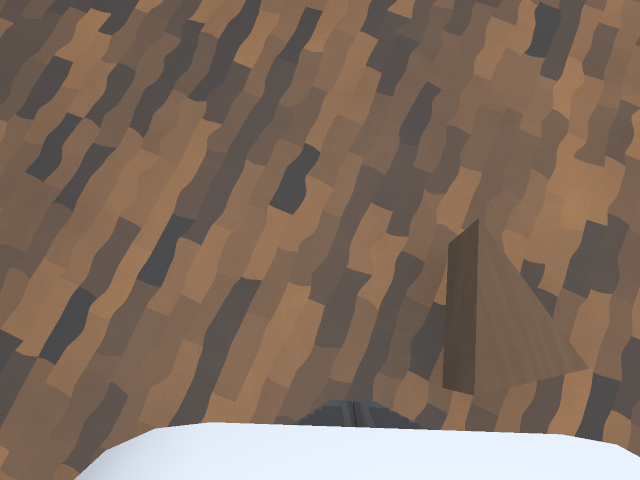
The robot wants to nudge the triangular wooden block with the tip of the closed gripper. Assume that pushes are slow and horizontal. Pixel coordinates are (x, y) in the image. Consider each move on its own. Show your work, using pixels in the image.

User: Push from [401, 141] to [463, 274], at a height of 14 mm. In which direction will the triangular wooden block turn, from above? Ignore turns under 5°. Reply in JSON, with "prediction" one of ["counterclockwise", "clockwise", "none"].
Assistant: Center of mass: [491, 327]
The line of the push goes through the center of mass.
The fingertip meets that side 63° from head-on, so it slides along it, and the force ends up left of the center of mass.
That turns it clockwise.
Answer: {"prediction": "clockwise"}

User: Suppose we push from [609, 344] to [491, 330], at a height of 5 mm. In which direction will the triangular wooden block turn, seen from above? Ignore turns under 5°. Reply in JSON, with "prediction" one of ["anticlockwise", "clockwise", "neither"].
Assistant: Center of mass: [491, 327]
The line of the push goes through the center of mass.
The fingertip meets that side 38° from head-on, so it slides along it, and the force ends up left of the center of mass.
That turns it clockwise.
Answer: {"prediction": "clockwise"}
